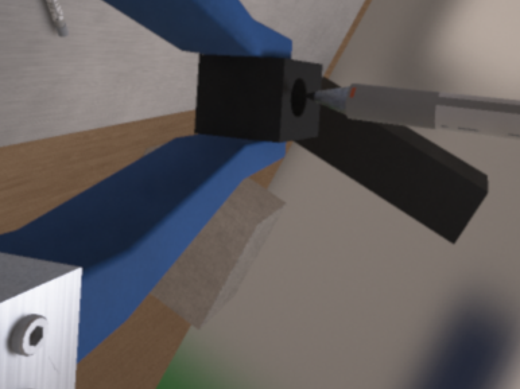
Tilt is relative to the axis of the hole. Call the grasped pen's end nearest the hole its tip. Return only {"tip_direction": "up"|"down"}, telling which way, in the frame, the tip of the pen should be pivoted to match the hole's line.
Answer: {"tip_direction": "down"}
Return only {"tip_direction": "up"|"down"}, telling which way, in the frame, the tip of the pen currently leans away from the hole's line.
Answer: {"tip_direction": "up"}
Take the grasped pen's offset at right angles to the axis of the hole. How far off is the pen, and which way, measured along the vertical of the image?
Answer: 1 mm toward the top
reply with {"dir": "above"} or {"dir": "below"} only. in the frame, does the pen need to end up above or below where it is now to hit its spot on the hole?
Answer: {"dir": "below"}
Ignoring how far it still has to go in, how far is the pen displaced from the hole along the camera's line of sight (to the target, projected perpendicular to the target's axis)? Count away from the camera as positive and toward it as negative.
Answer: -3 mm
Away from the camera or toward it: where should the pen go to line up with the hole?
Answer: Away from it
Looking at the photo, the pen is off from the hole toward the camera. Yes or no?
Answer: Yes
